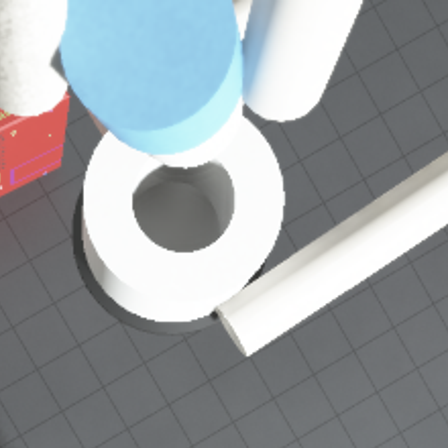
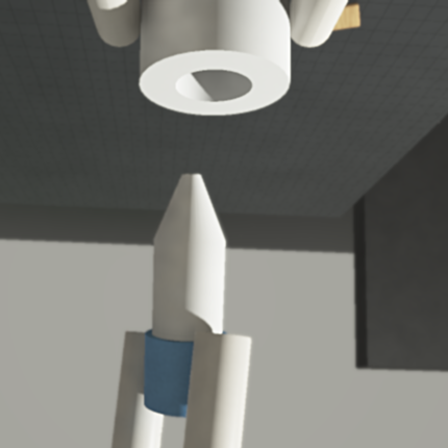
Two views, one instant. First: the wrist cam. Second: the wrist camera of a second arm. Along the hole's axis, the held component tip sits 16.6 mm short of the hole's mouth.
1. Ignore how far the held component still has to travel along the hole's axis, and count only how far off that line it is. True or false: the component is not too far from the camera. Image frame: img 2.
True
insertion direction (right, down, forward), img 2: [0.01, -1.00, 0.08]
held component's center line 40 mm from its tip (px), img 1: [148, 38]
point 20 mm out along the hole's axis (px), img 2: [213, 197]
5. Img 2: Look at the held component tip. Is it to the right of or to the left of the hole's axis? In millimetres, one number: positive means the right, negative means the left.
-3.8
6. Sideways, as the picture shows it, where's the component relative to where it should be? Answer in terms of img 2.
Too far left
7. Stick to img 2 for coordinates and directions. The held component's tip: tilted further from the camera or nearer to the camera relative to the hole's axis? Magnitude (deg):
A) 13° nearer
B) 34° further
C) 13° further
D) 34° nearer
A
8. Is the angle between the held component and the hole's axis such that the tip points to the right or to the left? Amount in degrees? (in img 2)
right, 1°
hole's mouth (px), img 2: [214, 86]
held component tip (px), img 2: [191, 174]
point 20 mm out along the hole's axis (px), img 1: [199, 157]
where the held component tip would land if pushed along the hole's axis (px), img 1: [182, 164]
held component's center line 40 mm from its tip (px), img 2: [184, 400]
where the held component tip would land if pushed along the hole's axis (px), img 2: [192, 80]
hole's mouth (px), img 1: [183, 200]
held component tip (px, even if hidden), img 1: [195, 125]
